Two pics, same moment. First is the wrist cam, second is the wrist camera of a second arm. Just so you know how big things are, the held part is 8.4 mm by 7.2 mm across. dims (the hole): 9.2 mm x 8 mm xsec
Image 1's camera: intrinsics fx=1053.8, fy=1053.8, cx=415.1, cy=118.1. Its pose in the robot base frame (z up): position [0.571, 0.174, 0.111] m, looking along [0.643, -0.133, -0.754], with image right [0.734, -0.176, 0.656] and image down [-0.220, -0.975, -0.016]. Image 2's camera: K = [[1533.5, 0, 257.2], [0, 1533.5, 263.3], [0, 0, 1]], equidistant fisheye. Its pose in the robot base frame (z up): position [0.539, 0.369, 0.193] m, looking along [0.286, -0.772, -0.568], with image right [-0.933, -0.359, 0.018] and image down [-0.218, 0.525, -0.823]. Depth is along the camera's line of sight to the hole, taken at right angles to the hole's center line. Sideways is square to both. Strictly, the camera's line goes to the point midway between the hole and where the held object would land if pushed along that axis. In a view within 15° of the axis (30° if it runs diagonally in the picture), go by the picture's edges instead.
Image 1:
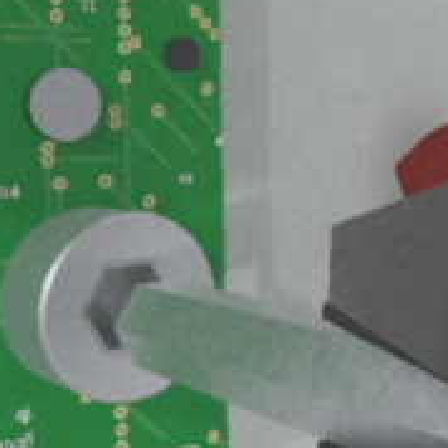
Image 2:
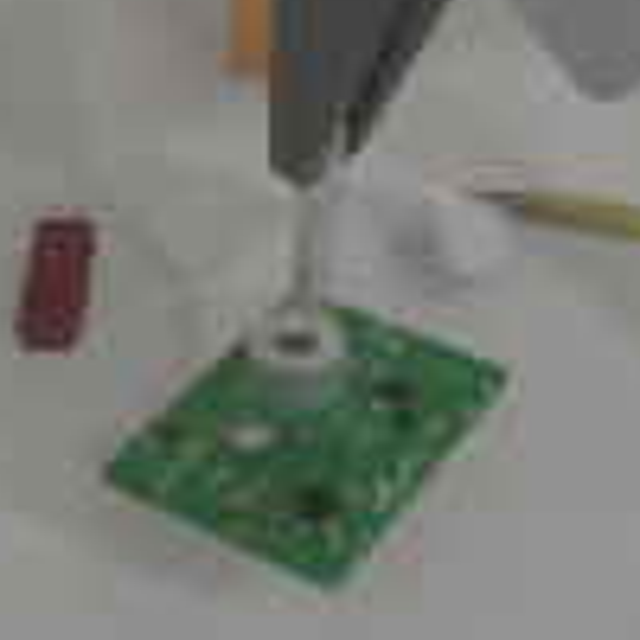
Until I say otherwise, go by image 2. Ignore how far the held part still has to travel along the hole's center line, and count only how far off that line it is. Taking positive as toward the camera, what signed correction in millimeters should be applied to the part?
-1.1 mm
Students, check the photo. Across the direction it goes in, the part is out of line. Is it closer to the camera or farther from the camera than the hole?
Closer
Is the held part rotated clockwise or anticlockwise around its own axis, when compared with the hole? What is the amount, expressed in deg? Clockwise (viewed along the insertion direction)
clockwise, 2°
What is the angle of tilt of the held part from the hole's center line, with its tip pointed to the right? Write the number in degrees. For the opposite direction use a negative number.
-2
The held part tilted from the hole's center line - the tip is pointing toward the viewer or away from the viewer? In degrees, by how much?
away, 2°
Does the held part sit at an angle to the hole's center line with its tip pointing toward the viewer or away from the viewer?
away
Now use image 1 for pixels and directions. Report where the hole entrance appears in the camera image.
(133, 307)
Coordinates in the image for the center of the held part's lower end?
(155, 322)
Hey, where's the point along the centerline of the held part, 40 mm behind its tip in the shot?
(435, 406)
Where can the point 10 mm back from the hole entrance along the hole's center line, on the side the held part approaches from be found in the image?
(183, 320)
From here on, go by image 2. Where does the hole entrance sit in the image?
(296, 339)
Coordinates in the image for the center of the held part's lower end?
(308, 305)
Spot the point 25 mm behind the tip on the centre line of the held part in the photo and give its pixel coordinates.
(318, 195)
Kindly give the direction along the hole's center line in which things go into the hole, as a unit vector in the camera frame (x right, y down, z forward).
[-0.02, 0.82, 0.57]
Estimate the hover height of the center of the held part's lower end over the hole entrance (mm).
8.8 mm
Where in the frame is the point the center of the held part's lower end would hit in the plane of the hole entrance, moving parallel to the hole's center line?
(306, 343)
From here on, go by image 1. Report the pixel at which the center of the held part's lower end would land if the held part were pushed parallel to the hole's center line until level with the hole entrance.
(112, 310)
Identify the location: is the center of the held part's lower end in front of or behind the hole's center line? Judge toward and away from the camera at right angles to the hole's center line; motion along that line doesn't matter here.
in front
